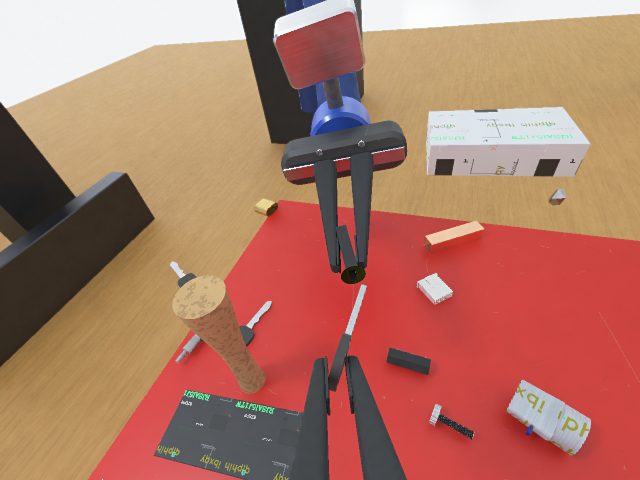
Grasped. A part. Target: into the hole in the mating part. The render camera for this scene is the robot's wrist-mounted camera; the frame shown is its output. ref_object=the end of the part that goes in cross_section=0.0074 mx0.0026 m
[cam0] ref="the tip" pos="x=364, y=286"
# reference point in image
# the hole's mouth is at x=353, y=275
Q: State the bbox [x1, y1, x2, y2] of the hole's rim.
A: [348, 269, 357, 281]

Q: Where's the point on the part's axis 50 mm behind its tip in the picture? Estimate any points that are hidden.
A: x=334, y=376

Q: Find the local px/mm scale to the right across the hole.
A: 1.9

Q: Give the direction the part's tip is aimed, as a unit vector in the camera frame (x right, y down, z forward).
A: [0.33, -0.58, 0.74]

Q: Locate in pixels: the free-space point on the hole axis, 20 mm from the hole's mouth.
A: x=360, y=304

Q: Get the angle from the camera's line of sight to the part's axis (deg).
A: 46°

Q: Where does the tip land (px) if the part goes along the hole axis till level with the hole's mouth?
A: x=359, y=271

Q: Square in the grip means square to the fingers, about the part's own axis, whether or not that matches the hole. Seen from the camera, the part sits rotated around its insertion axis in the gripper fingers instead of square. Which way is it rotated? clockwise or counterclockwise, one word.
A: clockwise

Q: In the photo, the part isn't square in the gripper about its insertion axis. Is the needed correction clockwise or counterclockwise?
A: Counterclockwise

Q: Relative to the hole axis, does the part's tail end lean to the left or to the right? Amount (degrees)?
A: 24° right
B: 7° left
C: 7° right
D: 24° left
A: D

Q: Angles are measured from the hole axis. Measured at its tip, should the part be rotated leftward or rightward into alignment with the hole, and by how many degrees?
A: Leftward, 24°

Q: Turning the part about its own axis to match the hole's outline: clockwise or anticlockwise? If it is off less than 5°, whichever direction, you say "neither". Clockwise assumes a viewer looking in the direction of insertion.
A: anticlockwise

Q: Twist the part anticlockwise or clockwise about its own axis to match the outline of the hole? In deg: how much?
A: anticlockwise, 17°

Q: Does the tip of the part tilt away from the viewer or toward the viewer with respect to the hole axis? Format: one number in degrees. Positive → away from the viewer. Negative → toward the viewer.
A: 7

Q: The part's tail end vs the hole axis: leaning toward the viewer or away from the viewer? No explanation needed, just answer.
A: toward

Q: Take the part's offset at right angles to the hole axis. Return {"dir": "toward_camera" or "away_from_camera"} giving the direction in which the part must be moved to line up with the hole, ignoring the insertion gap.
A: {"dir": "away_from_camera"}

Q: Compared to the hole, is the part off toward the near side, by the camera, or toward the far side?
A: Toward the near side, 1.8 mm.
